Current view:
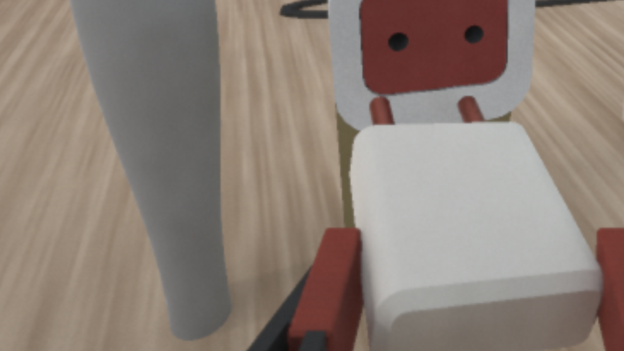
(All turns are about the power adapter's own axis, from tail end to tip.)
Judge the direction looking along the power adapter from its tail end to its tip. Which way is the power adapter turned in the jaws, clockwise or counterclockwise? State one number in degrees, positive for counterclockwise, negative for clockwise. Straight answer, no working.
-9.9
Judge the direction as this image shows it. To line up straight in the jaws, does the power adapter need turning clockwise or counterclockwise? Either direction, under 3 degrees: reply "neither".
counterclockwise
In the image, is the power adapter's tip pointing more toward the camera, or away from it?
away
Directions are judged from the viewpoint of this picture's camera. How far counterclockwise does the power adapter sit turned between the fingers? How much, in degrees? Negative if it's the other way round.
-9.9
